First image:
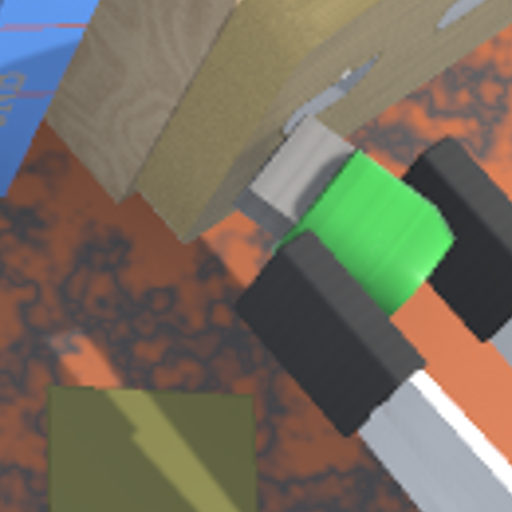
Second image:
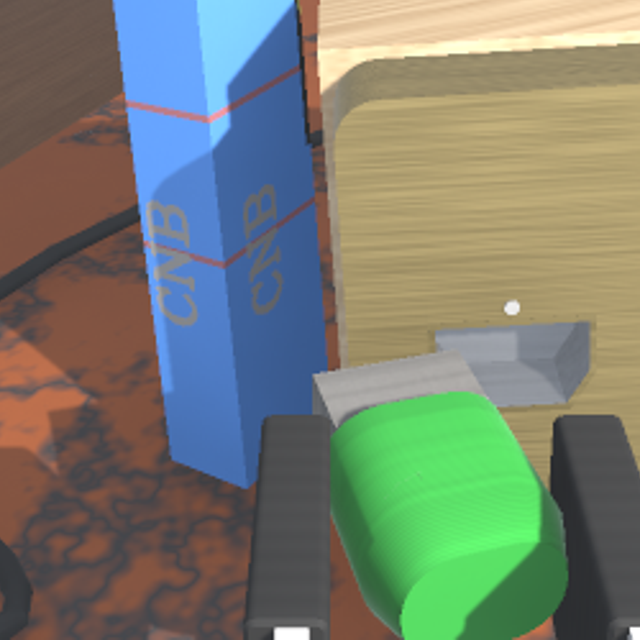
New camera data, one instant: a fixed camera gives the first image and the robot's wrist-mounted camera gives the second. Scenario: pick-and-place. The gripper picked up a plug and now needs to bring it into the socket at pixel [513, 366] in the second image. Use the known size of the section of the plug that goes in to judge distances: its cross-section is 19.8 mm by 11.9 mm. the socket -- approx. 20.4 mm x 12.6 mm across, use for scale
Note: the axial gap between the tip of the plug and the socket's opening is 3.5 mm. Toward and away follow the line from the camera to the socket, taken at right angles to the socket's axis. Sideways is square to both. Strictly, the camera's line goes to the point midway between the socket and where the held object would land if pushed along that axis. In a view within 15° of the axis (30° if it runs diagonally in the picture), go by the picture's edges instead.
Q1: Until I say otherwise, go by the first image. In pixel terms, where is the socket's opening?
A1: [327, 97]
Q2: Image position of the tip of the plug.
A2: [264, 164]
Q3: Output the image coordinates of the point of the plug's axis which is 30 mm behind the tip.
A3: [399, 264]
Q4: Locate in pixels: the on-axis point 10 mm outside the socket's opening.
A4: [363, 138]
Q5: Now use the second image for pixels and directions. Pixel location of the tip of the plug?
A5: [384, 397]
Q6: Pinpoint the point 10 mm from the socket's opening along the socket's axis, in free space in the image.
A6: [523, 411]
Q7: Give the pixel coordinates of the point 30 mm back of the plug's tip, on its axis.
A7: [470, 568]
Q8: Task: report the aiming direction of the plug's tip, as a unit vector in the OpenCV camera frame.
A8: [-0.29, -0.36, 0.89]
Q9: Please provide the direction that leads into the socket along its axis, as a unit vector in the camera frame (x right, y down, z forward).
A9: [0.00, -0.32, 0.95]
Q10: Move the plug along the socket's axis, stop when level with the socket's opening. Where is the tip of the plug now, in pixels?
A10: [383, 382]
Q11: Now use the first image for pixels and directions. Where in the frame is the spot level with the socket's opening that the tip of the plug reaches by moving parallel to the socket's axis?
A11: [251, 150]
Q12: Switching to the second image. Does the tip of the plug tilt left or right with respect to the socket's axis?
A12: Left
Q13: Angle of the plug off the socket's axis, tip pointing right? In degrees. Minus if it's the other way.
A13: -16
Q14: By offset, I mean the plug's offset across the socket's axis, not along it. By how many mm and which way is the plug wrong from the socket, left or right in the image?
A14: 17 mm left
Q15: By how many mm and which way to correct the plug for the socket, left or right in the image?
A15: 17 mm right
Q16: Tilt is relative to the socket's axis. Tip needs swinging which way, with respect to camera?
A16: Away from the camera.
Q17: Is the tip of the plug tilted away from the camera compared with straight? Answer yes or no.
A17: no
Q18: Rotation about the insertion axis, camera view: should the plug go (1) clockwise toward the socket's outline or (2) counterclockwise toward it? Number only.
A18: 2
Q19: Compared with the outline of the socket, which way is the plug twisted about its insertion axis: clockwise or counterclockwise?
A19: It's twisted clockwise.
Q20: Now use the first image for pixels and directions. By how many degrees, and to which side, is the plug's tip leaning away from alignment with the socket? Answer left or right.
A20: 11 degrees, left
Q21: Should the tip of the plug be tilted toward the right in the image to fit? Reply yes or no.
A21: yes
